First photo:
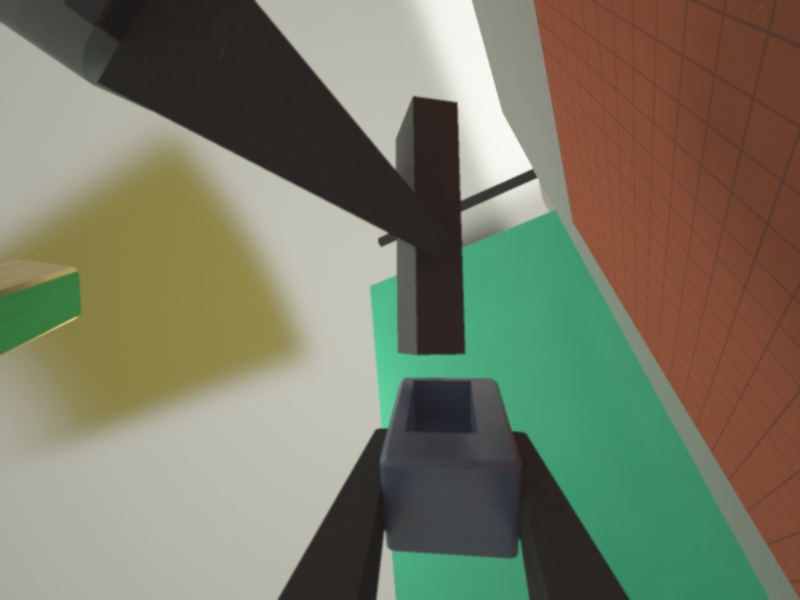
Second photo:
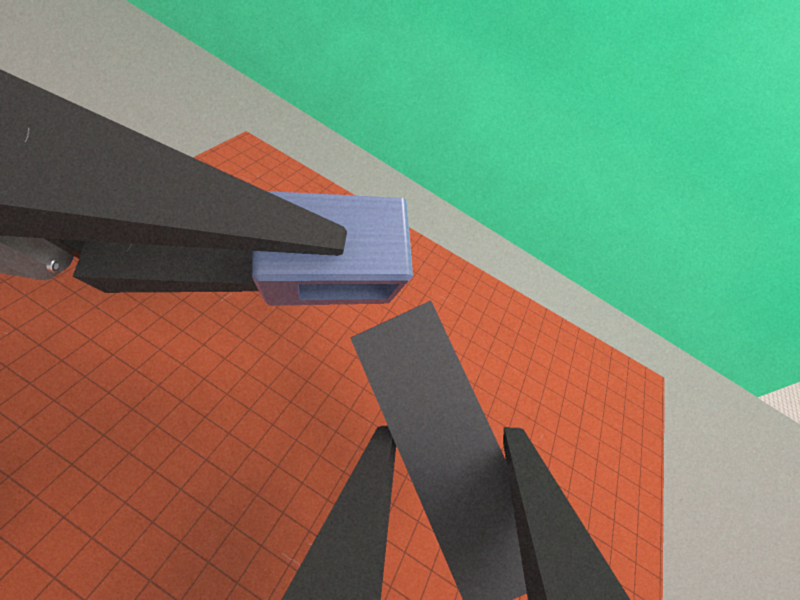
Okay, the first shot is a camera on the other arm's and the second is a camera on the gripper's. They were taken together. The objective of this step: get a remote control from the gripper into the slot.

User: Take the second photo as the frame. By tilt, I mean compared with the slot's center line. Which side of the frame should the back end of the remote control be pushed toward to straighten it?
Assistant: Left
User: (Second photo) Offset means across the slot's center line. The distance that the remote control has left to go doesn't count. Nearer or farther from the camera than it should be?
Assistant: nearer
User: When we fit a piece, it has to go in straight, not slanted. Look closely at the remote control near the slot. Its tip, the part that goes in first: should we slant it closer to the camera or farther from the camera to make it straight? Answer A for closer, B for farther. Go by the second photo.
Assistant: B
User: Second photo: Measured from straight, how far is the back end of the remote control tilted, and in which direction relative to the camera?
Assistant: 3°, away from the camera
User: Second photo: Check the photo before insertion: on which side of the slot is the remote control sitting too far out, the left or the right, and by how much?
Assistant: The right, 16.7 mm
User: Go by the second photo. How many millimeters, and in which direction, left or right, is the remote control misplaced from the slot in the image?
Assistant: 16.7 mm, right
